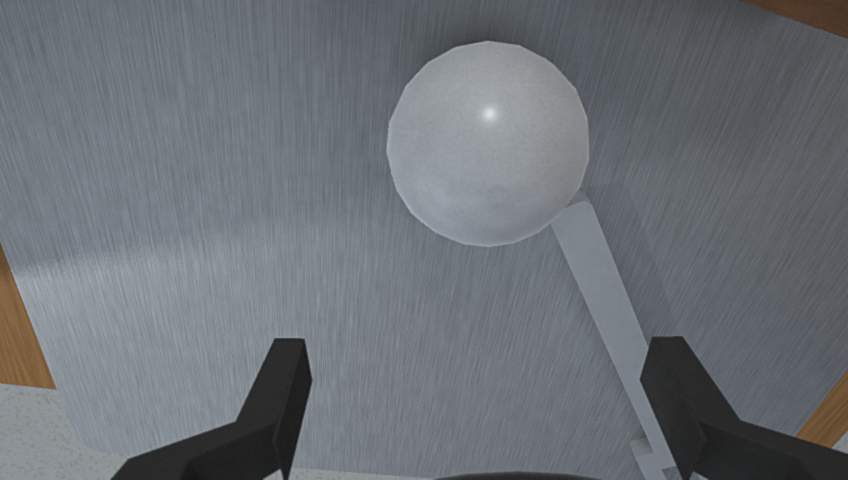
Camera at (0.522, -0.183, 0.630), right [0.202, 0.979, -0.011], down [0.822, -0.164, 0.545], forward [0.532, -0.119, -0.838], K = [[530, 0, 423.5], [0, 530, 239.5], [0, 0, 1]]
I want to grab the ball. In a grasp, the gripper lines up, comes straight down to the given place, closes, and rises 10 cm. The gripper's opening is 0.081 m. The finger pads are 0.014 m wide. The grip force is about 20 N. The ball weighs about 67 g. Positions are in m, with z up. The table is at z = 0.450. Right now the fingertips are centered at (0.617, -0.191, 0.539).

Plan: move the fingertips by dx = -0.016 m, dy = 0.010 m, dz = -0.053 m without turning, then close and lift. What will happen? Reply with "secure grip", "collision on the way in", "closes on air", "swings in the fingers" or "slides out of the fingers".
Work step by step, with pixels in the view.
Open fingertips: (357, 192) and (622, 189)
Their height above the table: 0.036 m
Way in: clear.
The fingers overlap it by 0.024 m from their tips.
Width at the pads: 0.056 m
Once gripped, the pads press on it about 15° from head-on.
Weight: about 67 g
Center of mass: (486, 147), 0.012 m horizontally from the middle of where it's gripped
The pads can hold that.
Answer: secure grip
